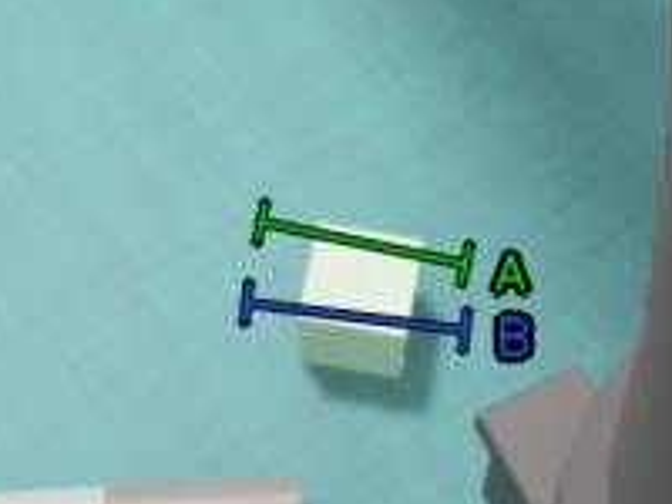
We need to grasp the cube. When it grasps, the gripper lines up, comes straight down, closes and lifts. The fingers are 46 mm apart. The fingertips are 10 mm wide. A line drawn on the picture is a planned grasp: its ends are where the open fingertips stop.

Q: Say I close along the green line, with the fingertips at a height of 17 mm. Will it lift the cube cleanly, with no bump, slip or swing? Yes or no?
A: Yes
